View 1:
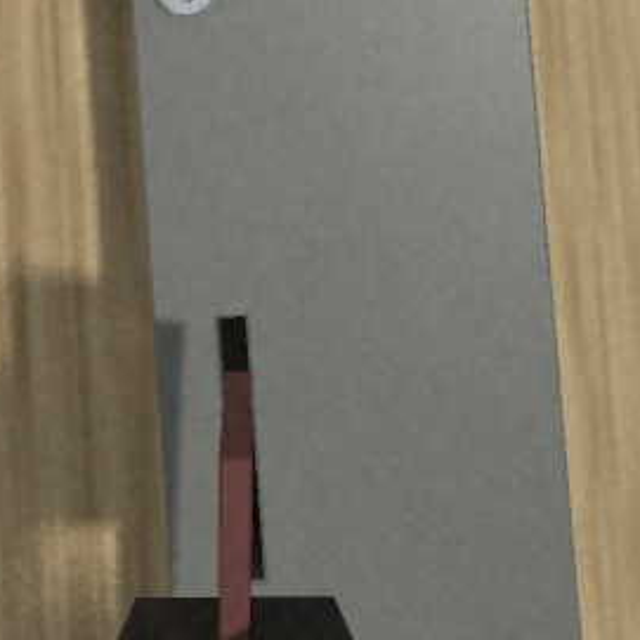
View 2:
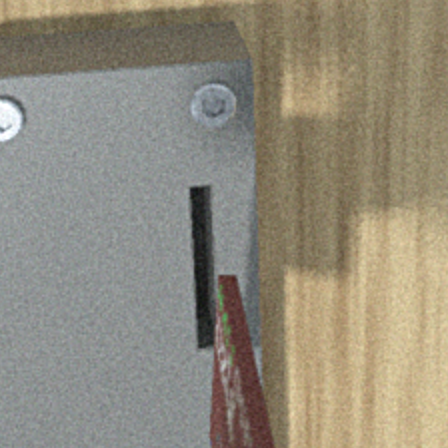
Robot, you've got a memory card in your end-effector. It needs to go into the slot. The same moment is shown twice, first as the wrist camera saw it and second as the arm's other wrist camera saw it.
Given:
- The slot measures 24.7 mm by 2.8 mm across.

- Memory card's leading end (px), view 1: (238, 523)
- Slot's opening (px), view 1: (240, 449)
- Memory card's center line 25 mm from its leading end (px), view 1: (235, 621)
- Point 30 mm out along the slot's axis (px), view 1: (240, 588)
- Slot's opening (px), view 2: (204, 270)
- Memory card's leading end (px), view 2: (222, 357)
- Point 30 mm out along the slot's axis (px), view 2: (229, 383)
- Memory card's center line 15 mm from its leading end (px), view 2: (237, 440)
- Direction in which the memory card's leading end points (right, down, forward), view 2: [-0.01, -0.44, 0.90]
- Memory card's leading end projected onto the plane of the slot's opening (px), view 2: (205, 279)
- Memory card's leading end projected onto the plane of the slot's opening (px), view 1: (238, 433)
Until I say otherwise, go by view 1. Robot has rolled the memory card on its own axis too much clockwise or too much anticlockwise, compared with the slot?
clockwise
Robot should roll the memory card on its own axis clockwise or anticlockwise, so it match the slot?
anticlockwise
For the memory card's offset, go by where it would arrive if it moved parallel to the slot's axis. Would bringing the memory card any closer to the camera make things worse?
Yes
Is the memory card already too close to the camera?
Yes
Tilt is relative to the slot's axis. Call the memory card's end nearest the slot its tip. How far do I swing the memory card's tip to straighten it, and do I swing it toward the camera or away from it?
7°, toward the camera
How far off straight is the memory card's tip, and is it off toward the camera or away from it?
7°, away from the camera
